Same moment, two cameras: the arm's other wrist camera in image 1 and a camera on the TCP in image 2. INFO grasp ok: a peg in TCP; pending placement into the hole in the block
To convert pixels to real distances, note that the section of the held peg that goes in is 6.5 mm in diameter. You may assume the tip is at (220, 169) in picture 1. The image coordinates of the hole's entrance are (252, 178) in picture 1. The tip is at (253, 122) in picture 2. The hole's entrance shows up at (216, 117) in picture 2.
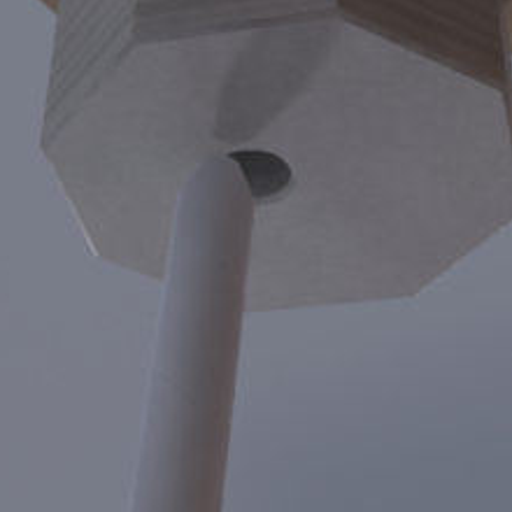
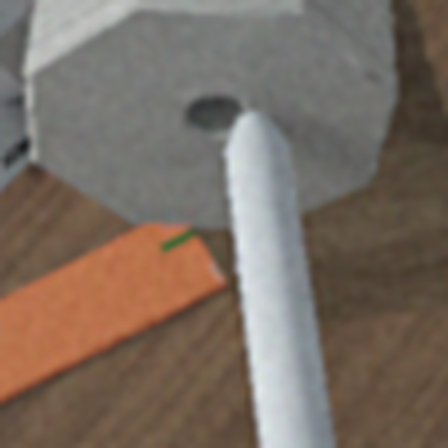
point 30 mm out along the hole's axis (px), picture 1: (245, 497)
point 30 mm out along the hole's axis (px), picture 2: (208, 365)
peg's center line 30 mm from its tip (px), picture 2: (287, 369)
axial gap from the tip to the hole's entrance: 0.0018 m
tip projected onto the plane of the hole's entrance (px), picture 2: (254, 109)
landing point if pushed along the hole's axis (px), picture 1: (221, 152)

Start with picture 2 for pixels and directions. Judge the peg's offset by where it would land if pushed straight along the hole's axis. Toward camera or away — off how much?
1.6 mm toward the camera.

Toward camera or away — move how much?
1.6 mm away from the camera.

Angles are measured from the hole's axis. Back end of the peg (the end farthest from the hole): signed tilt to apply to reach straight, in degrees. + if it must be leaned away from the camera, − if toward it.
2°

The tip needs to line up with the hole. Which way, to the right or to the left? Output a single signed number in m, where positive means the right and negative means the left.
-0.0040

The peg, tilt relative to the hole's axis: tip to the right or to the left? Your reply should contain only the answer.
left

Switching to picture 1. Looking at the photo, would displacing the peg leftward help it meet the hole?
No

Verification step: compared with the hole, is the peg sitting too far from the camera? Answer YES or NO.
NO

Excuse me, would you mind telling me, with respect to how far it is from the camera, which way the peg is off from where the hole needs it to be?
Too near the camera
